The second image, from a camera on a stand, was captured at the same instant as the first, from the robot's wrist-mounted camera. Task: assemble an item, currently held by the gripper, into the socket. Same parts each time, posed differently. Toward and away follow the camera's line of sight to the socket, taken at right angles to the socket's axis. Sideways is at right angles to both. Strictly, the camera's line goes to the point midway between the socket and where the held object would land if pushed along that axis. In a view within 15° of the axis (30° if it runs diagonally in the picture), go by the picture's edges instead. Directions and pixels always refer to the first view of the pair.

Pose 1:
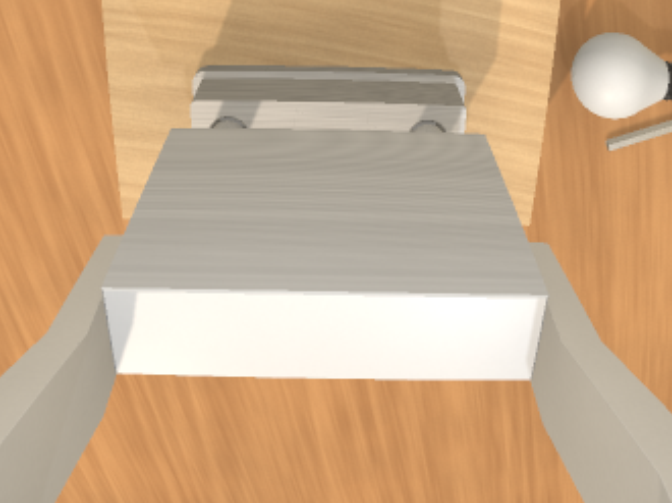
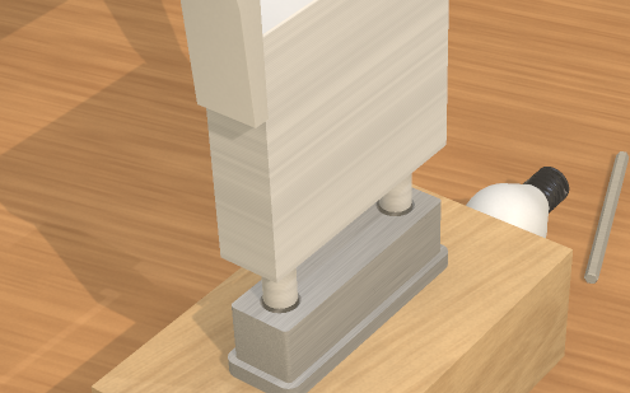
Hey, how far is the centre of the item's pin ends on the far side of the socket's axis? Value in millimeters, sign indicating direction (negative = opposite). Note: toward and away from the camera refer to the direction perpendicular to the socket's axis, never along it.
0.0
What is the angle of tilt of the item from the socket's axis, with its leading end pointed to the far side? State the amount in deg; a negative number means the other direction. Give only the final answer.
0
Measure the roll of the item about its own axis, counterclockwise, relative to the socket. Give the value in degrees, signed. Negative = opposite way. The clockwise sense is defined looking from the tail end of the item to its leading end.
0
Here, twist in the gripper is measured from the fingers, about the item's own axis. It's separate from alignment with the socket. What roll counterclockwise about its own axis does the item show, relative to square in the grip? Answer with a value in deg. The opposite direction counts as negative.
0
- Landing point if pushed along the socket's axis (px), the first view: (327, 136)
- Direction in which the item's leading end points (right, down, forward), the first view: [-0.01, -0.55, 0.84]

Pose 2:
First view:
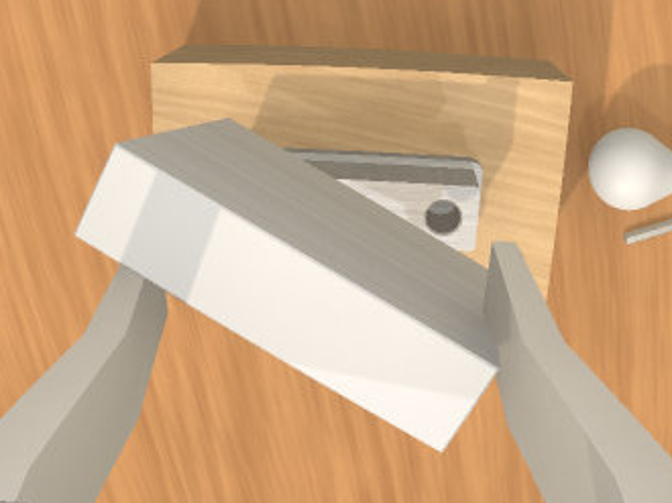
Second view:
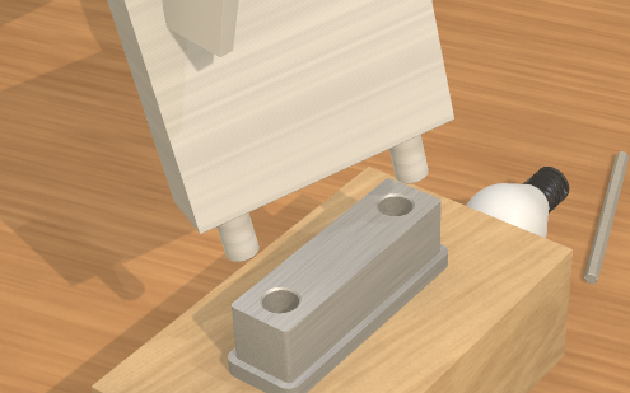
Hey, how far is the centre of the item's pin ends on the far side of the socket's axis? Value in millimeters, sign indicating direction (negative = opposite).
-3.3
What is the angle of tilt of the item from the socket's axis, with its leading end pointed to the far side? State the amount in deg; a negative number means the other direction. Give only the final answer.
8
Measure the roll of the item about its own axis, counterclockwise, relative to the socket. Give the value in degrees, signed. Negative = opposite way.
-27
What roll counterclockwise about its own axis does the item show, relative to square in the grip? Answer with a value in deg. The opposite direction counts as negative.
-28
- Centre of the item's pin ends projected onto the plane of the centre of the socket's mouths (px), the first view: (352, 200)
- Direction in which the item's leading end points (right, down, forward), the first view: [0.15, -0.26, 0.95]

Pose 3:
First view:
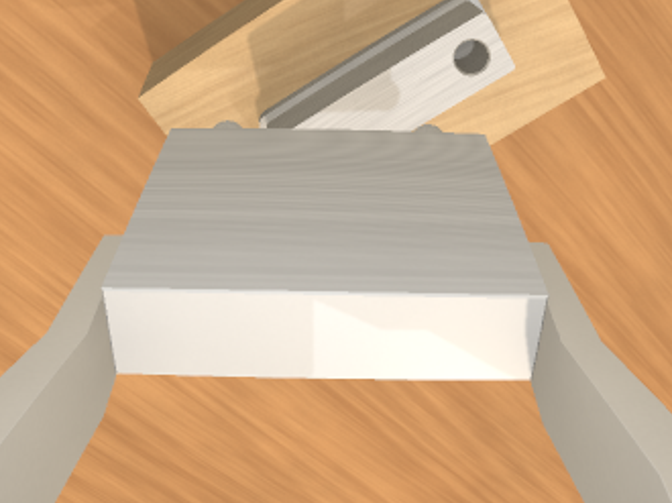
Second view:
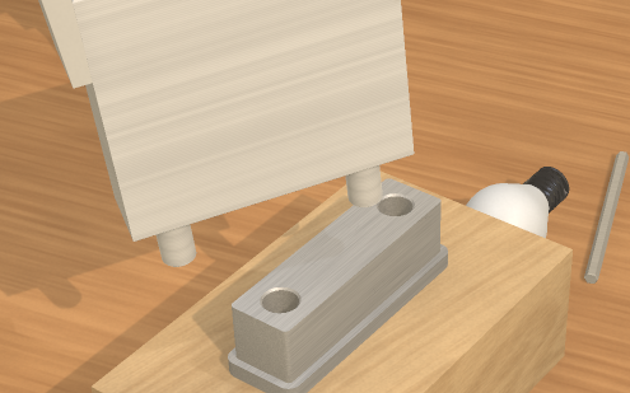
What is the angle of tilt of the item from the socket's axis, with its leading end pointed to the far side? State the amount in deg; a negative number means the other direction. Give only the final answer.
-1
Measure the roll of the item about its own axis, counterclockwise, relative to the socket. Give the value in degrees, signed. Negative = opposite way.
-33
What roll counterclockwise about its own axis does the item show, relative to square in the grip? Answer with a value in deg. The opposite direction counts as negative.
0
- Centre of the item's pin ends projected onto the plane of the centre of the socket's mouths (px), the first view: (322, 117)
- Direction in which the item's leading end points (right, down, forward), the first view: [-0.01, -0.55, 0.84]
